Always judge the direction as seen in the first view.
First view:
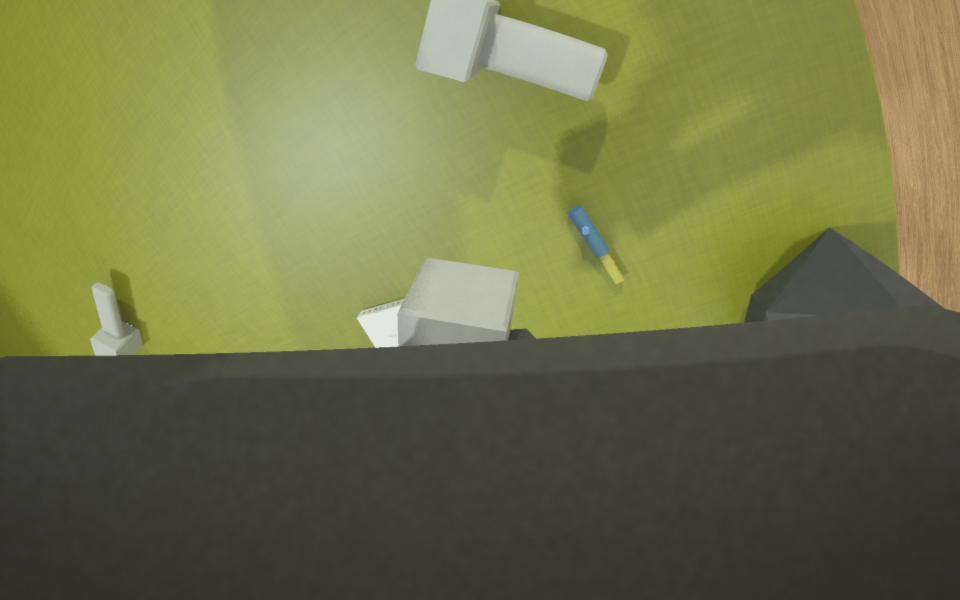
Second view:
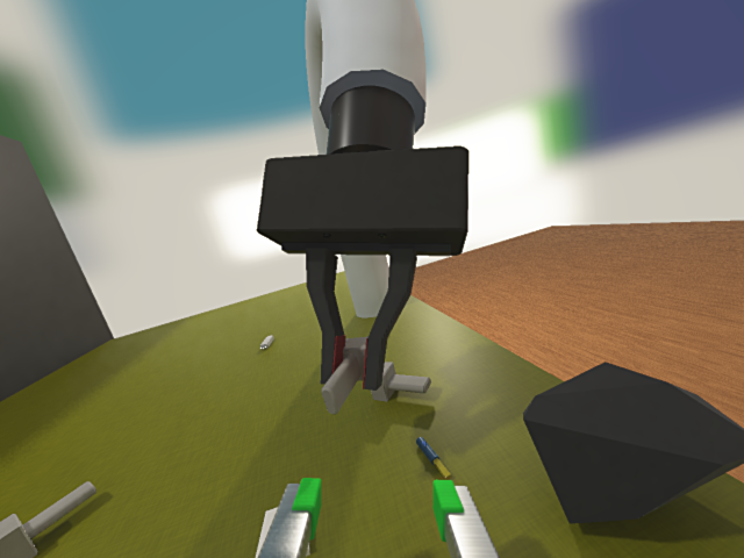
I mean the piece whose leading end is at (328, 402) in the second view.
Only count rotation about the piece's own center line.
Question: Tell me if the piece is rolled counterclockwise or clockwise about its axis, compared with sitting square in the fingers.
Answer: Clockwise
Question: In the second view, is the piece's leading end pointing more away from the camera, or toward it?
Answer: Toward
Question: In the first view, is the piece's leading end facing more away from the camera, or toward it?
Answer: Away
